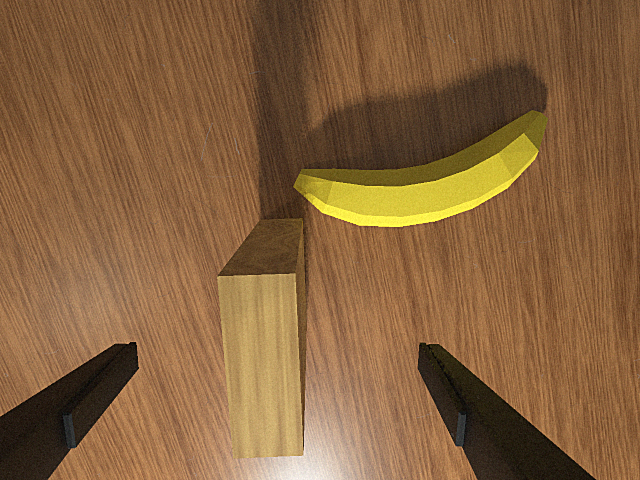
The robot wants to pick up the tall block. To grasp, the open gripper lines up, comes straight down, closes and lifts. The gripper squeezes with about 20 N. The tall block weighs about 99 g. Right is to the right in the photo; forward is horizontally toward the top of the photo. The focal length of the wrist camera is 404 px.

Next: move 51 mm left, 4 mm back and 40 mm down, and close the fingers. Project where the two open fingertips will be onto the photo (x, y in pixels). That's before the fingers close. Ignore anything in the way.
[56, 319] and [274, 319]

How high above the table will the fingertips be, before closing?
63 mm

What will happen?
A finger hits the tall block on the way in.
